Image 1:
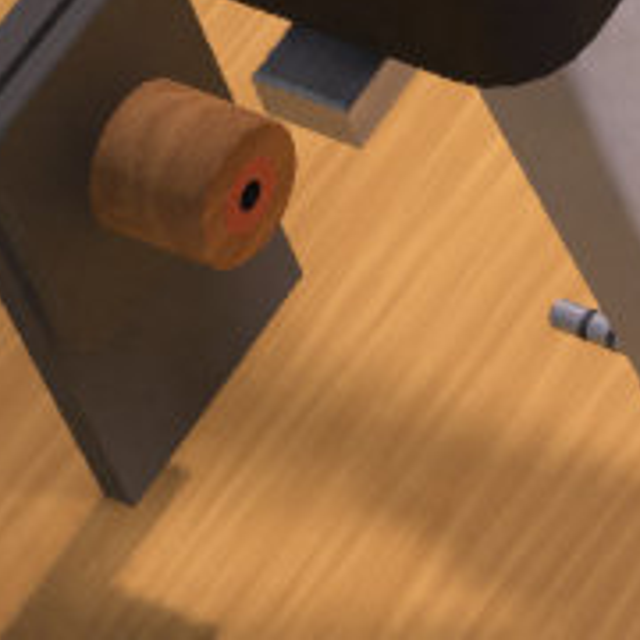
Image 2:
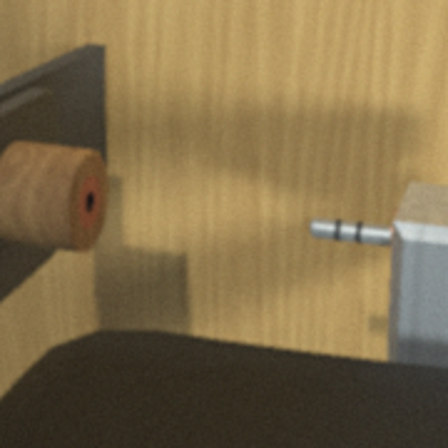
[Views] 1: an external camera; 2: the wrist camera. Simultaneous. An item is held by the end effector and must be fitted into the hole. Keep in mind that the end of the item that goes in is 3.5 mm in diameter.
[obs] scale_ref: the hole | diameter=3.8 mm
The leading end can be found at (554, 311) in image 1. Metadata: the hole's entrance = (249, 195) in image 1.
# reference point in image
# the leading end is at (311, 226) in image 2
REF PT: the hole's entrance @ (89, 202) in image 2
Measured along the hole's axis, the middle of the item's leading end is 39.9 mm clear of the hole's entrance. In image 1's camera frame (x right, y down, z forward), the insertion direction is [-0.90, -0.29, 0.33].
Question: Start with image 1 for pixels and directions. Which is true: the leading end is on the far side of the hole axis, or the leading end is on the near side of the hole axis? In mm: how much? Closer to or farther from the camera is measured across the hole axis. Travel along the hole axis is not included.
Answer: Far side, 0.6 mm
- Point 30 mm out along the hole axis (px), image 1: (475, 282)
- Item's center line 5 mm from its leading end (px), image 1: (593, 326)
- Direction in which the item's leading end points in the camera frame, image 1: [-0.90, -0.29, 0.33]
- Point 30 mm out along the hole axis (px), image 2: (252, 223)
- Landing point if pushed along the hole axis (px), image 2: (90, 199)
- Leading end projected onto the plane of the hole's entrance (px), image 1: (252, 195)
